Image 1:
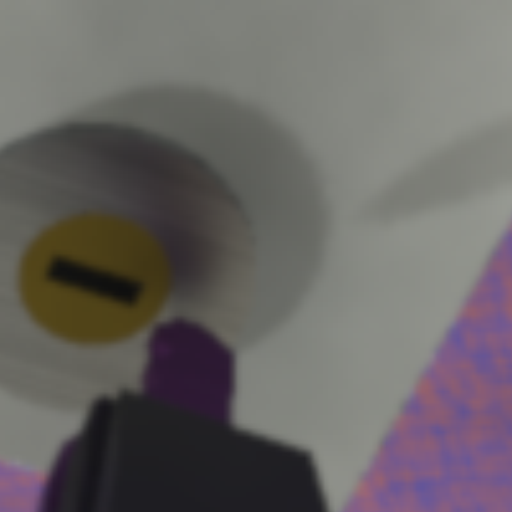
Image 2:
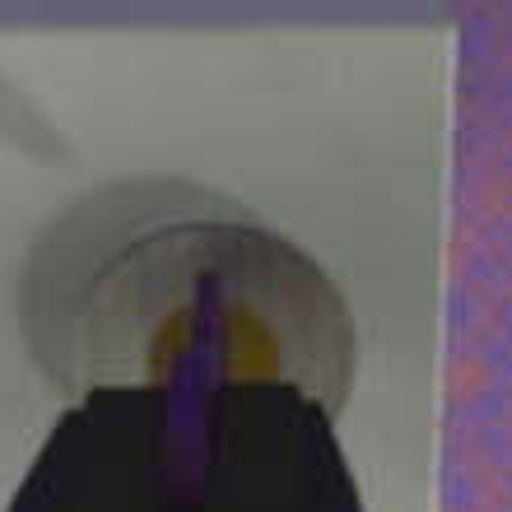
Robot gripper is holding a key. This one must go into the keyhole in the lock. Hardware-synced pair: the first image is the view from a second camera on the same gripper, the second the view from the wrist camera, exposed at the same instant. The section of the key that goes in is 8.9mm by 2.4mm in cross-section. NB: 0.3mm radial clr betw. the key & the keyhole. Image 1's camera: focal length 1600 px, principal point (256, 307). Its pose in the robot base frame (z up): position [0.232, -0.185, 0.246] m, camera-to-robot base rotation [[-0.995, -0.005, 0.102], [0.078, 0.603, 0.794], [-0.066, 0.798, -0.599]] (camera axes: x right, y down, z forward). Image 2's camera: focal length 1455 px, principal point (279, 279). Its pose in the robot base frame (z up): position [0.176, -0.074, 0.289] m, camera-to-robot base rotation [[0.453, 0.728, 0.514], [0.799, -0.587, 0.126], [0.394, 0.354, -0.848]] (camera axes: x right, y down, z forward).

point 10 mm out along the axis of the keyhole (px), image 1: (96, 336)
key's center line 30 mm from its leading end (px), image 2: (199, 465)
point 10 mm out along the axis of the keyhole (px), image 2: (210, 403)
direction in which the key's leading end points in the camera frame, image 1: [0.00, -0.49, 0.87]
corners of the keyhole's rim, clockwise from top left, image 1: (54, 253), (145, 283), (134, 307), (43, 278)
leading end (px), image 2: (212, 295)
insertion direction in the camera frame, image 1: [-0.11, -0.52, 0.85]
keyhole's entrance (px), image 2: (214, 361)
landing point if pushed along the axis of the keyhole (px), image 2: (214, 282)
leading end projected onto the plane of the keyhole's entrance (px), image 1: (185, 311)
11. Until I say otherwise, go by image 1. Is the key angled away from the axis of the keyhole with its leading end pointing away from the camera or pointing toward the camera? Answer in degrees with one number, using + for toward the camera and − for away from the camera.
-3
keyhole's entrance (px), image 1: (94, 280)
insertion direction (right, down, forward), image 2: [0.00, -0.39, 0.92]
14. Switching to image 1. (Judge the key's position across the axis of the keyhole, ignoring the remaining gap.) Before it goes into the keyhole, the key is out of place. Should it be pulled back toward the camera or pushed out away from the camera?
Pulled back
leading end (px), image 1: (188, 331)
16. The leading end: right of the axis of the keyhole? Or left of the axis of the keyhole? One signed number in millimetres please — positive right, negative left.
8.6
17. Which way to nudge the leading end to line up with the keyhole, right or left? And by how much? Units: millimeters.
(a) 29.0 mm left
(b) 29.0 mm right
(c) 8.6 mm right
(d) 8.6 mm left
d
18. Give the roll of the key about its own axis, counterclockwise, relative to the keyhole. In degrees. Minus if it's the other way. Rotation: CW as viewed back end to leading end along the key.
2
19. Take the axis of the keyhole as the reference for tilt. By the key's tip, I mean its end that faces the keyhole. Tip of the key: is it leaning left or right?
Right.
